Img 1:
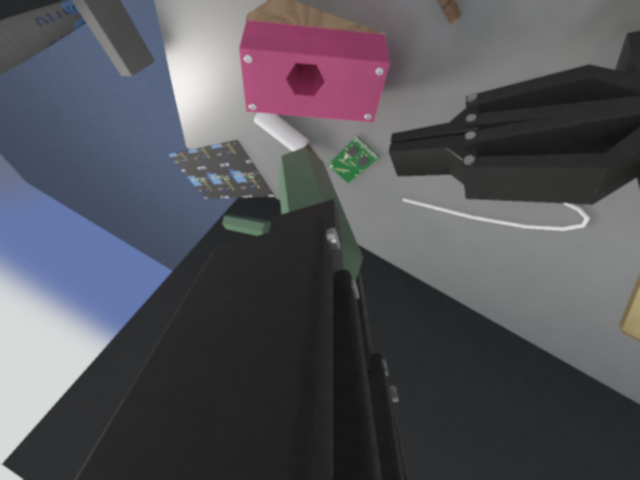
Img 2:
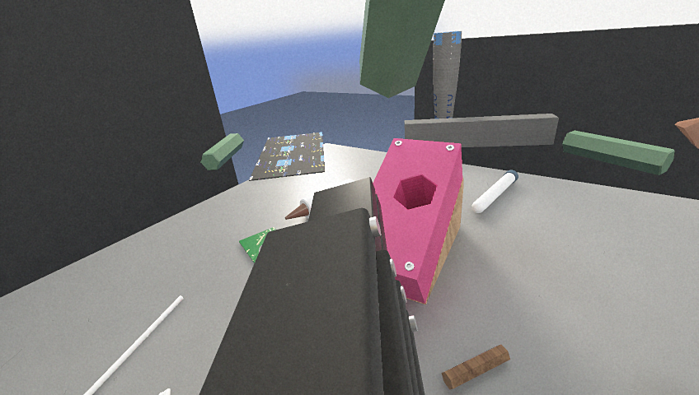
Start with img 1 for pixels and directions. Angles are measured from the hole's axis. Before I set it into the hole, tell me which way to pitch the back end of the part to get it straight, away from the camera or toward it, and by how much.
Away from the camera by 25°
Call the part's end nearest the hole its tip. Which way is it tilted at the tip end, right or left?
left
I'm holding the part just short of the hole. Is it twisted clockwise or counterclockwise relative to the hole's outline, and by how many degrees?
Counterclockwise, 23 degrees.
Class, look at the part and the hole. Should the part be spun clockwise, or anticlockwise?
clockwise
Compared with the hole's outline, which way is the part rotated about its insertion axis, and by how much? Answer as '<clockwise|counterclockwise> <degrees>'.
counterclockwise 23
